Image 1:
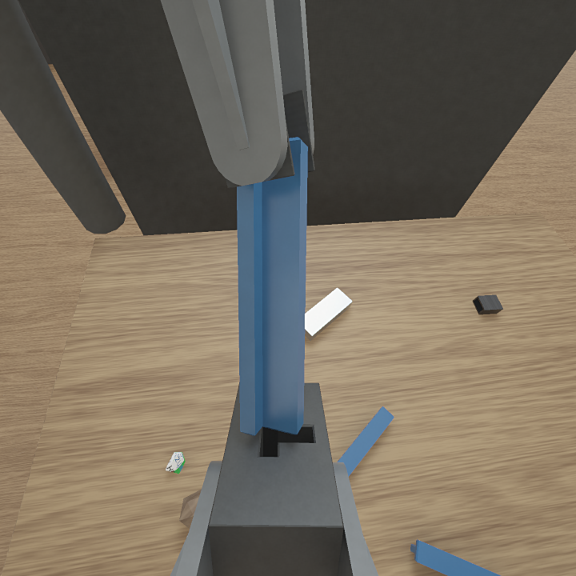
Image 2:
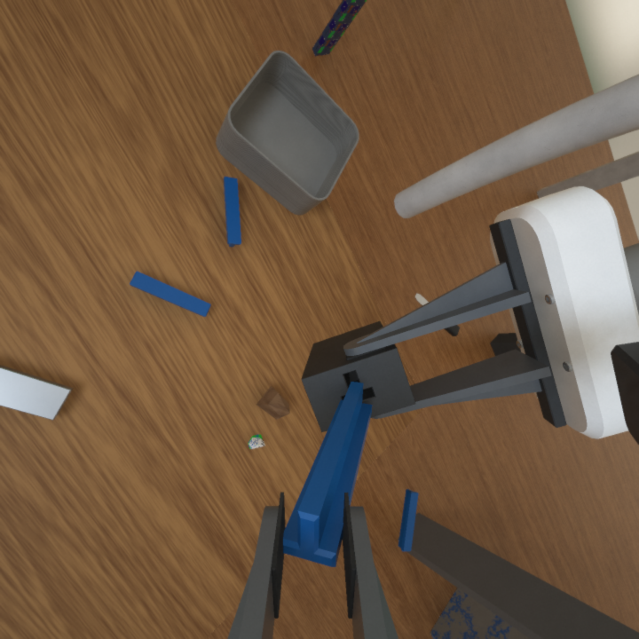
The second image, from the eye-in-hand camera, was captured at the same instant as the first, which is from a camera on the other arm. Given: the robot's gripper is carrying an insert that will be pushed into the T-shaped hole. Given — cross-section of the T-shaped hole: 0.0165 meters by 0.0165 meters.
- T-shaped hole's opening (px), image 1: [287, 433]
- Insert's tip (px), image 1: [275, 426]
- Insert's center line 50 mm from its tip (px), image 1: [276, 267]
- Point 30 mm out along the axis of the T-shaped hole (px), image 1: [290, 351]
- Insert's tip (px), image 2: [356, 395]
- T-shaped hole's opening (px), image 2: [354, 387]
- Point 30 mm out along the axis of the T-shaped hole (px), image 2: [357, 413]
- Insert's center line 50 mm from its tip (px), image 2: [335, 459]
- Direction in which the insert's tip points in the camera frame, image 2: [0.27, -0.25, 0.93]
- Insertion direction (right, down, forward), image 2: [0.07, -0.17, 0.98]
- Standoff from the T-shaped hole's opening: 3 mm
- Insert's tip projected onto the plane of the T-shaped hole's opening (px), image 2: [356, 393]
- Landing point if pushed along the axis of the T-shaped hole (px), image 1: [275, 432]
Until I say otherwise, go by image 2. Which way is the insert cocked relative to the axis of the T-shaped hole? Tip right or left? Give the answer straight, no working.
Right
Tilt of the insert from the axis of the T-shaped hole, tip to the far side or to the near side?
Near side
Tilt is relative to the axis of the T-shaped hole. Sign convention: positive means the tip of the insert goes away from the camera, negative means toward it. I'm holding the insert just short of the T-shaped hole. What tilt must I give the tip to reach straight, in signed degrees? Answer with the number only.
4
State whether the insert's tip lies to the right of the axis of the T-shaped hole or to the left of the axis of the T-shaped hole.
Right
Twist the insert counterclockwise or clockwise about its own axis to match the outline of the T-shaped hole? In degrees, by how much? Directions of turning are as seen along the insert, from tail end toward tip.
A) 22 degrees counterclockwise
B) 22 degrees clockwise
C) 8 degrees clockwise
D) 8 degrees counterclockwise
A
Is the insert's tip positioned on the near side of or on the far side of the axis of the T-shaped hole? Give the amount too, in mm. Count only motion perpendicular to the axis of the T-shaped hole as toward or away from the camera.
Far side, 4 mm
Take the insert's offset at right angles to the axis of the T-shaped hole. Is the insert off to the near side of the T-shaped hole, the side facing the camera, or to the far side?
far
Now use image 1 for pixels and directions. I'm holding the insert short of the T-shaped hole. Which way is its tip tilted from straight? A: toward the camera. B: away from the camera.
A
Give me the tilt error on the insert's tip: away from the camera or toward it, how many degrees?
Toward the camera, 13°
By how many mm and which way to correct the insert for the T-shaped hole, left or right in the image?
4 mm right
